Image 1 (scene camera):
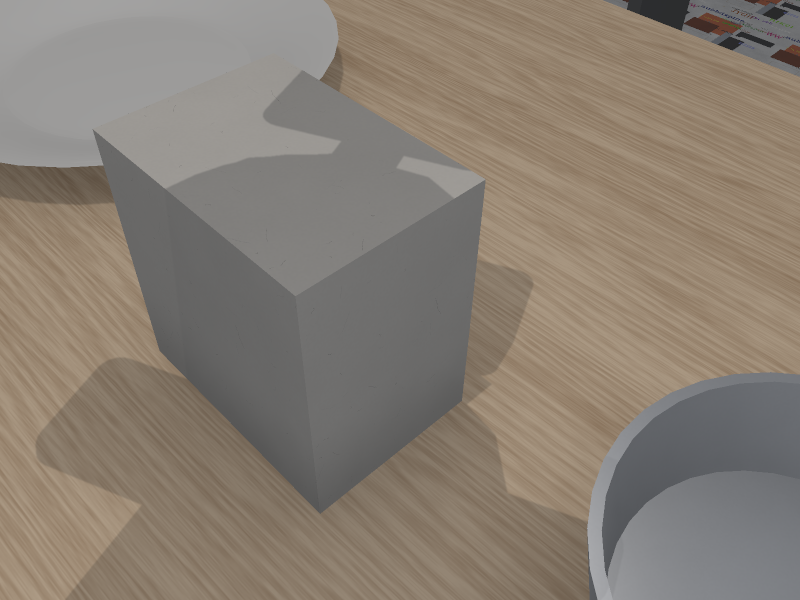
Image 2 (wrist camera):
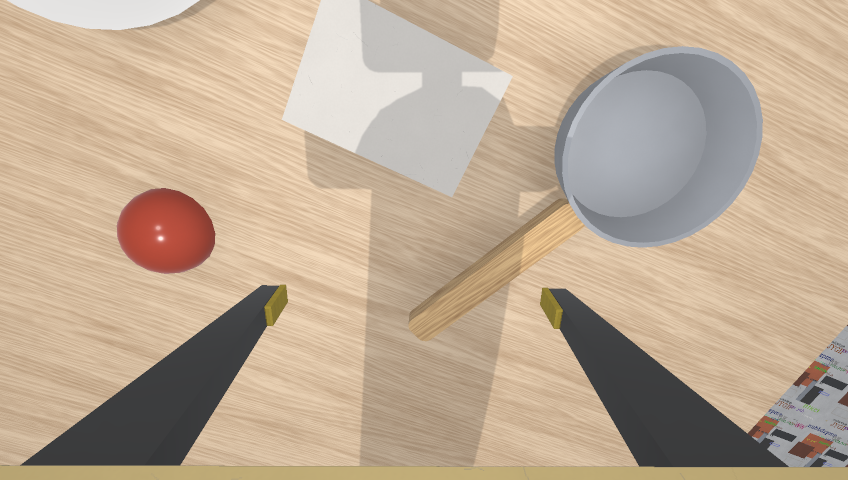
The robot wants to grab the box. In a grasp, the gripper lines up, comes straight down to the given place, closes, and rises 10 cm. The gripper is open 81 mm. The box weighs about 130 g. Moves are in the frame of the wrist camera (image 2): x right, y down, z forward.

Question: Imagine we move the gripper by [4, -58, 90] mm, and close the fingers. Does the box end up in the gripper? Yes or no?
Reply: No

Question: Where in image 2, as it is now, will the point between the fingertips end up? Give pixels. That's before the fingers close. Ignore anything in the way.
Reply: [425, 165]

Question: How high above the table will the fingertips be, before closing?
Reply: 68 mm
